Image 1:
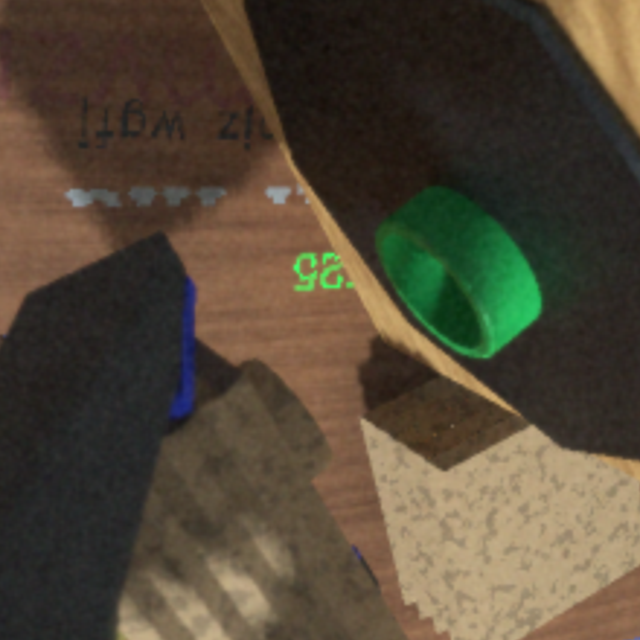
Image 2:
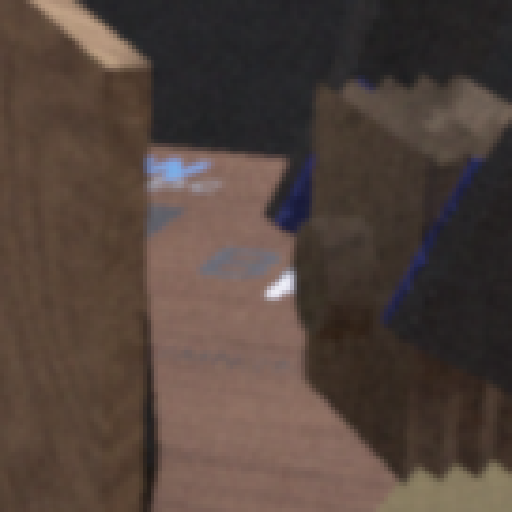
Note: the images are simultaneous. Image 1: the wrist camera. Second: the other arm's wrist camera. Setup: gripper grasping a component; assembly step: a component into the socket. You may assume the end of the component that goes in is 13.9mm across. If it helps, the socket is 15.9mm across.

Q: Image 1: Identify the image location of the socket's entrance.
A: (430, 292)
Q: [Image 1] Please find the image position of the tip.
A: (291, 408)
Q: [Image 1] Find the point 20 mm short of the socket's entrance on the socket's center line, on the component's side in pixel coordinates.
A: (294, 401)
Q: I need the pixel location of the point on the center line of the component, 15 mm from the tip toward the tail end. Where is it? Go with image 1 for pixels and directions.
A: (178, 499)
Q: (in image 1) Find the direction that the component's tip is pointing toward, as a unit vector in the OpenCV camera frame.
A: [0.78, -0.58, 0.23]
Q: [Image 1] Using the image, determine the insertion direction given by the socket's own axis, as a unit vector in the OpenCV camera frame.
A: [0.78, -0.58, 0.23]
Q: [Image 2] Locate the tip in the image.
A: (308, 280)
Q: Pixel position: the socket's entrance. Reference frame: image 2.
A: (127, 311)
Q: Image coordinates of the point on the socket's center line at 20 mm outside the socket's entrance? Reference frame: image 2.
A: (292, 300)
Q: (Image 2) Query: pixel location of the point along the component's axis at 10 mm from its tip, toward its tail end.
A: (390, 274)
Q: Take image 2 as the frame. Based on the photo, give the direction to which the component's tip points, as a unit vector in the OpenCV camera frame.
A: [-0.98, 0.09, -0.20]
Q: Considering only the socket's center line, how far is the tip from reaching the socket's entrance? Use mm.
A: 21.4 mm
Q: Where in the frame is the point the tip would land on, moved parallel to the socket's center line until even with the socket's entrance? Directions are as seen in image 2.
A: (130, 291)
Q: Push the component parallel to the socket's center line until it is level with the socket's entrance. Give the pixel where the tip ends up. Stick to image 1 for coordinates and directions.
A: (440, 288)
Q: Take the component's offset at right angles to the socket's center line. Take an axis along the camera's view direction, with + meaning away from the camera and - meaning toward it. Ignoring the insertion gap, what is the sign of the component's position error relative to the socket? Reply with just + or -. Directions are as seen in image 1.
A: -
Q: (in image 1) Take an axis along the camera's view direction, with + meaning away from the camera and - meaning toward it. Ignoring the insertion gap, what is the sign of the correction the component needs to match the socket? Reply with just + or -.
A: +
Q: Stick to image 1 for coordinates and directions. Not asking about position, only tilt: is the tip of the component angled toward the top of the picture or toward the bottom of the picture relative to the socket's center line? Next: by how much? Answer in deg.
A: 0°
